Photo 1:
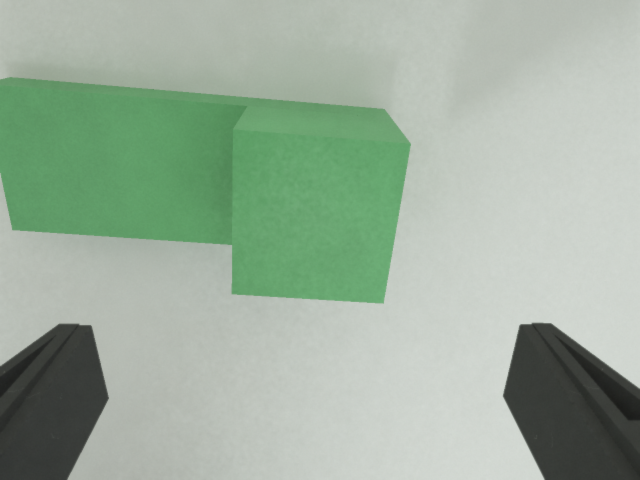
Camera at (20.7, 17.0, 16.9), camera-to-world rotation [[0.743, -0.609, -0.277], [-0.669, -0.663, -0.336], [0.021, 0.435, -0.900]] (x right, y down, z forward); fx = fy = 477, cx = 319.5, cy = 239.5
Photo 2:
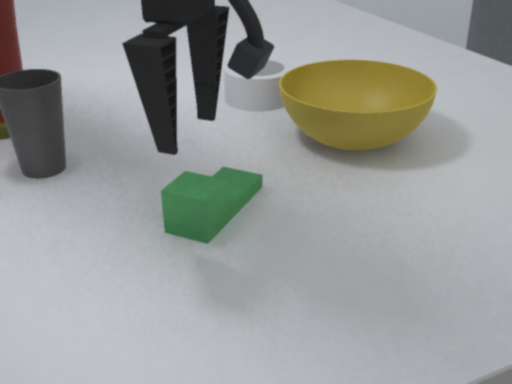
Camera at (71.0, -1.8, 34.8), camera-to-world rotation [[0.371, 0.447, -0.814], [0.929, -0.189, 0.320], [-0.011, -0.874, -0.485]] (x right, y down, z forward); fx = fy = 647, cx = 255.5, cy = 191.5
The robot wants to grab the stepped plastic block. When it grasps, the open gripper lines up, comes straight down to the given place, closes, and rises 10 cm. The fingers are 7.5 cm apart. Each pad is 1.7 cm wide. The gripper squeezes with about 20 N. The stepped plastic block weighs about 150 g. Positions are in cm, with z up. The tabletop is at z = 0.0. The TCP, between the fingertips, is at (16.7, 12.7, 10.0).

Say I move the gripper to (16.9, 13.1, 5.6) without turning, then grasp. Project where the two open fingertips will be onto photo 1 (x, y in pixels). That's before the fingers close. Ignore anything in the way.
(159, 236) and (445, 236)

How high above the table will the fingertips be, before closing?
5.6 cm

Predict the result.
The fingers miss it, and close on air.

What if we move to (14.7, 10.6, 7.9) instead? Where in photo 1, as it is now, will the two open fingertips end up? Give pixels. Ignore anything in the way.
(152, 398) and (452, 397)
